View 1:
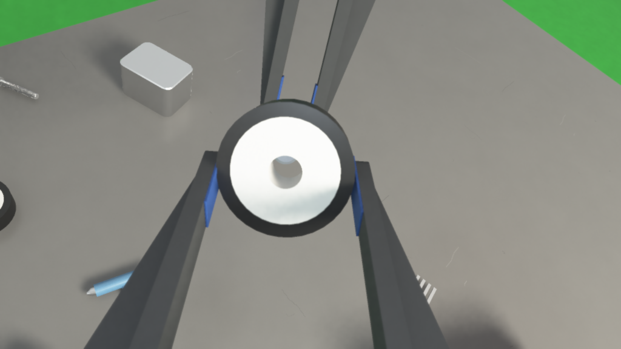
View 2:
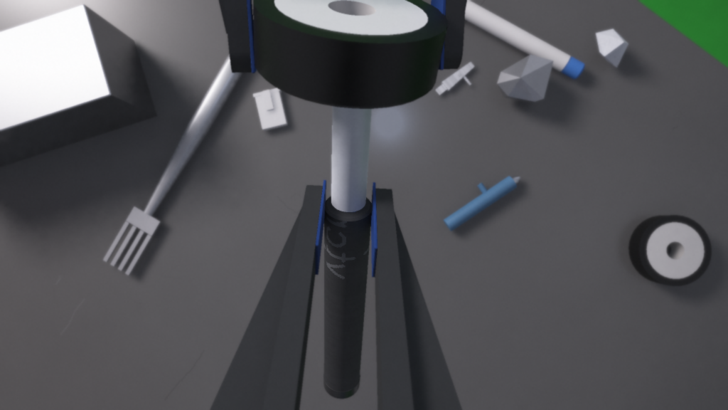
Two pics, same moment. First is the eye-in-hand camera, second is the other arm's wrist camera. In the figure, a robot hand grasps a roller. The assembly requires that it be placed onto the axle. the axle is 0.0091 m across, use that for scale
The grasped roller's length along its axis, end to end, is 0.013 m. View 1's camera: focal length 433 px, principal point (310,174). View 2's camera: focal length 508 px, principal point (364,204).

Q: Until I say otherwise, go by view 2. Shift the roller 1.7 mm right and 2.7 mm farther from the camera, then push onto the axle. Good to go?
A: Not yet. That move goes the wrong way. Tilt the roller's tail end 3.8° left, pivoting on its leading end. Shift the roller 1.7 mm right and 2.7 mm closer to the camera. Then push it straight on.
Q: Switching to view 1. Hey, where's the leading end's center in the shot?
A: (288,162)
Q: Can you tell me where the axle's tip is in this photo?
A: (285,151)
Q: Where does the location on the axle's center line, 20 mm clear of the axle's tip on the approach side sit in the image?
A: (284,165)
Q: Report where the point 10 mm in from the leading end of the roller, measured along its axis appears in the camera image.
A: (286,169)
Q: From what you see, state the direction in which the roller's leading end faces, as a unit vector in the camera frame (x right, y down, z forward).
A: [0.03, -0.24, 0.97]
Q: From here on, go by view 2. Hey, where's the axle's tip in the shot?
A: (352,86)
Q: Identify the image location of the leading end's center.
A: (346,68)
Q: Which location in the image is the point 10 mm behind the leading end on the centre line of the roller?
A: (350,23)
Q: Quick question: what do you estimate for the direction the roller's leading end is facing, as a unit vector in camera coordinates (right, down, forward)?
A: [-0.11, 0.79, 0.60]
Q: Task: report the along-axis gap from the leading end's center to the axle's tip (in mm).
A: 3.0 mm
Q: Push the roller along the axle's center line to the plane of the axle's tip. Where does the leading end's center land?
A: (345,81)
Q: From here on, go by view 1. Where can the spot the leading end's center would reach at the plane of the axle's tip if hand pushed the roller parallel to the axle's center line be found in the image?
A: (288,160)
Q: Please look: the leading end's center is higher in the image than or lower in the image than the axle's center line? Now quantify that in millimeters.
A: lower, 3.0 mm
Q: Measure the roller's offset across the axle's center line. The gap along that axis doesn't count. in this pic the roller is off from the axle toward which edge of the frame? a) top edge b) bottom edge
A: b
